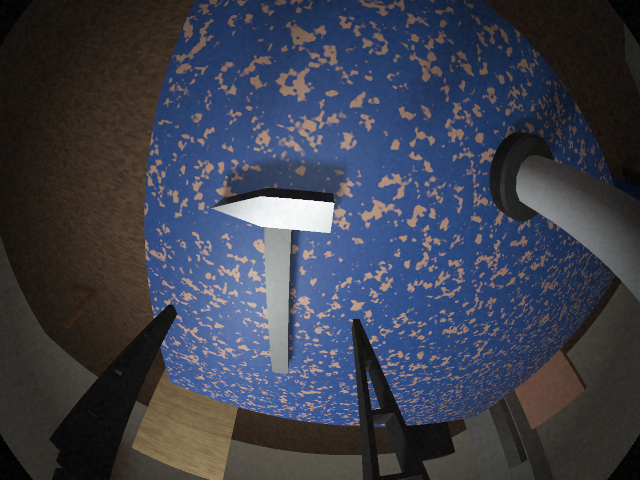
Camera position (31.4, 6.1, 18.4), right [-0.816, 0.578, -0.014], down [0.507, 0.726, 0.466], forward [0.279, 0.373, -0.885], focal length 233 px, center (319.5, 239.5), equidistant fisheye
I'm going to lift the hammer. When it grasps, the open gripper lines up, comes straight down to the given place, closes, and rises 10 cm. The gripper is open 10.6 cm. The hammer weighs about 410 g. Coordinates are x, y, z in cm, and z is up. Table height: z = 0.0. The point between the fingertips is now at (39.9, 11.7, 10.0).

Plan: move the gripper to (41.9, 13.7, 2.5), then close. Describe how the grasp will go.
The fingers miss it, and close on air.
